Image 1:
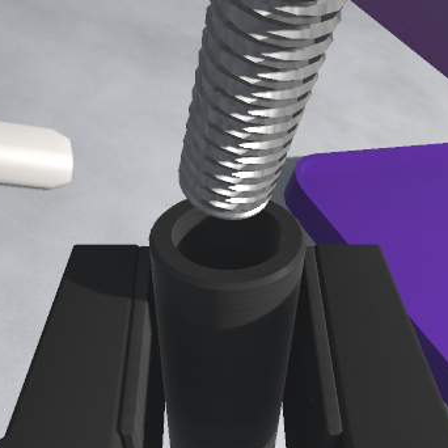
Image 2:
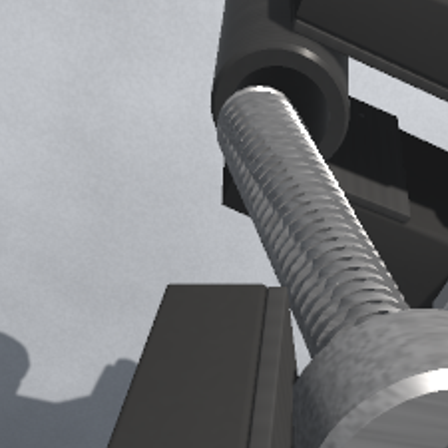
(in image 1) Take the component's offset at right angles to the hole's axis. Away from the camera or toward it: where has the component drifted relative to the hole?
Away from it
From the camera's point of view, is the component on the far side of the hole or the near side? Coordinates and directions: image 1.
The far side
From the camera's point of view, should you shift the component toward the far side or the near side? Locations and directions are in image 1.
The near side
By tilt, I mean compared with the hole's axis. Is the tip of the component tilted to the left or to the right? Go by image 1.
The tip is tilted to the left.
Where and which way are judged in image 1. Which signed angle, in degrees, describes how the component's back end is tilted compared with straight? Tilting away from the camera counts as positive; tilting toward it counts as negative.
-13.0°
